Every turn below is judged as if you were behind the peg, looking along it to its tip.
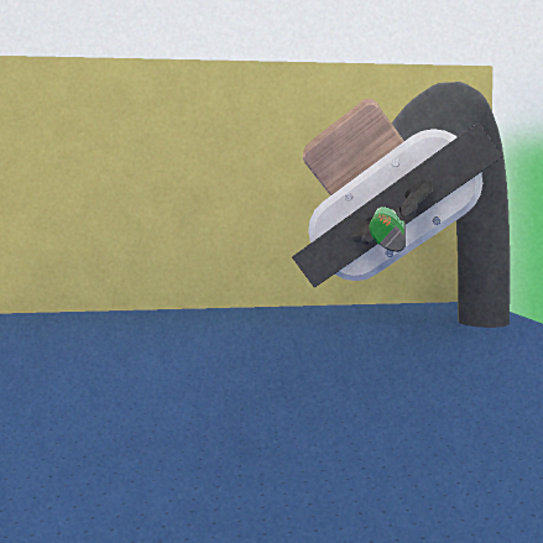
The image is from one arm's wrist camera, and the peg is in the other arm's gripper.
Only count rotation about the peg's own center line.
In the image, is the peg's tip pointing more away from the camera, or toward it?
Toward
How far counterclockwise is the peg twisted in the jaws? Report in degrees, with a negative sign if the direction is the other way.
-13
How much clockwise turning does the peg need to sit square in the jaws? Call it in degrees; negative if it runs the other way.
-13
